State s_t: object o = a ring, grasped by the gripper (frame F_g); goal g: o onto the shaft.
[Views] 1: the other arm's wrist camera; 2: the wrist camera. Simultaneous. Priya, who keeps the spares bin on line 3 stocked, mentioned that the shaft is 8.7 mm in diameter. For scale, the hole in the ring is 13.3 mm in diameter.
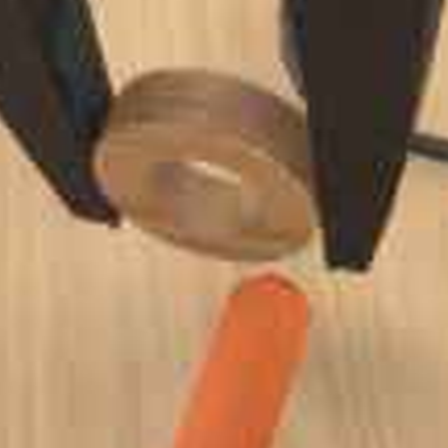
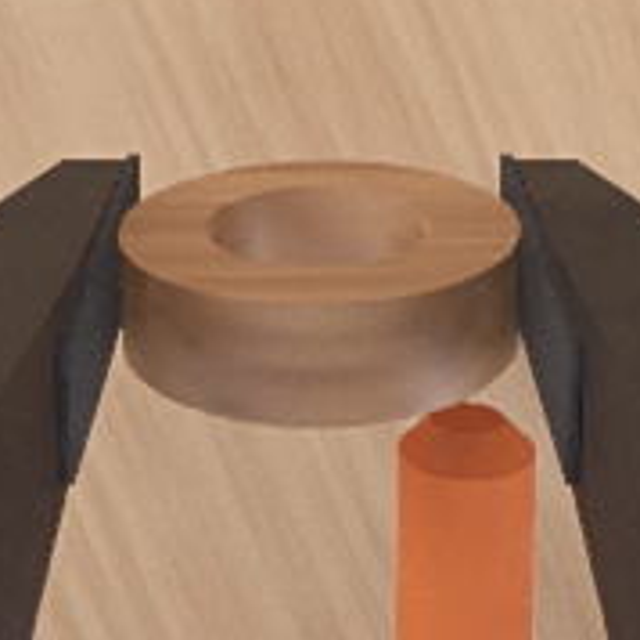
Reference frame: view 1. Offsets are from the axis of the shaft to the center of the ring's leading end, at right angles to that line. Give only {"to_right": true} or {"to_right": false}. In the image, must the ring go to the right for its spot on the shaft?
{"to_right": true}
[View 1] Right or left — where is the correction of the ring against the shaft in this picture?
Right
